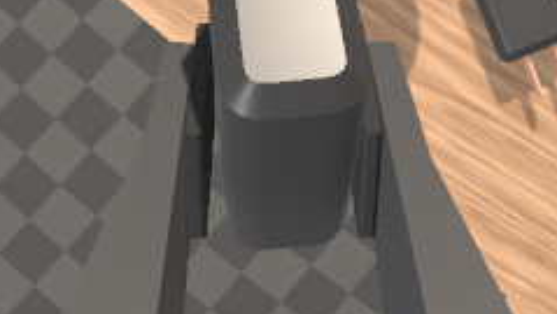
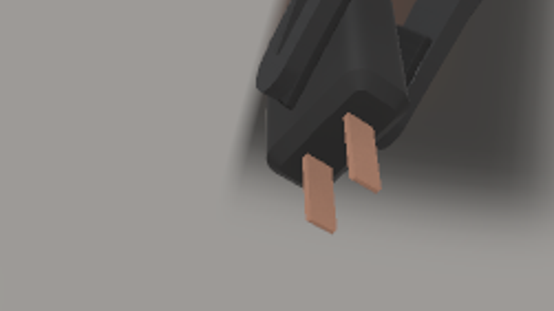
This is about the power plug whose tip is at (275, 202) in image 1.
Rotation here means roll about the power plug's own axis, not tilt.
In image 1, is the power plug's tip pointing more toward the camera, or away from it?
away
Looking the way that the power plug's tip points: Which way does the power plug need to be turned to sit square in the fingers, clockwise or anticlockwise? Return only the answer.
clockwise
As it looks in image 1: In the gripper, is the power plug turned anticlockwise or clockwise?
anticlockwise
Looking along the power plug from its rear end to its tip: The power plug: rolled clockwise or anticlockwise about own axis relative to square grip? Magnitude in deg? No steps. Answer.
anticlockwise, 6°
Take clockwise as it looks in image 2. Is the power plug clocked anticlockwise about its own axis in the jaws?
no
